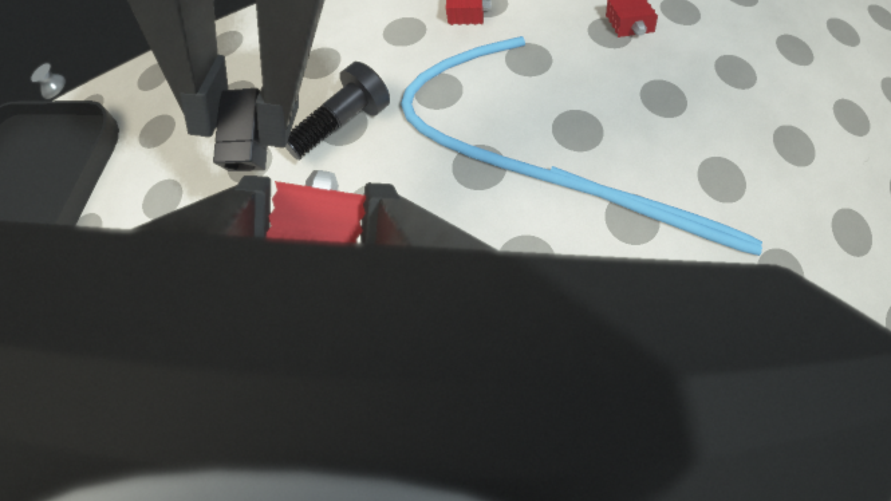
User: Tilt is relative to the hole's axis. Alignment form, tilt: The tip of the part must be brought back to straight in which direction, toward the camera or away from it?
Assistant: The tip must be brought back 8° away from the camera.

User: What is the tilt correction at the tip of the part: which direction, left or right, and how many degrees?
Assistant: Left, 5°

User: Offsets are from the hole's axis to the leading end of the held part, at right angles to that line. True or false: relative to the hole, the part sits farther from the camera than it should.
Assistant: False

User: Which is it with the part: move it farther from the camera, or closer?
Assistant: Move it farther from the camera, 17 mm.

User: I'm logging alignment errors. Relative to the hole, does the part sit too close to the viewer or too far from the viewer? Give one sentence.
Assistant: It sits too close to the viewer.

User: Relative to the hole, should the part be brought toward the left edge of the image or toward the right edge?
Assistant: It should be brought toward the left edge.
